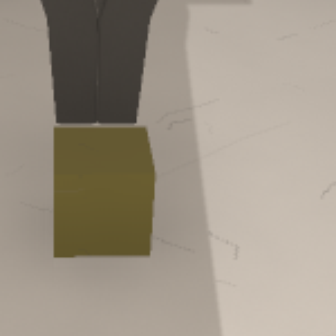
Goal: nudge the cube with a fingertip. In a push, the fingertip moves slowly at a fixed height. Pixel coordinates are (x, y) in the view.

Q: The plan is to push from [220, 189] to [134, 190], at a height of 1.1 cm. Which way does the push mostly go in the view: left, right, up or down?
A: left

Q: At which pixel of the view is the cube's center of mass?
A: [101, 190]

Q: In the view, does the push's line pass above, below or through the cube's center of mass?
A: Through it

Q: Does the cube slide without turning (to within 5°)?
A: Yes.
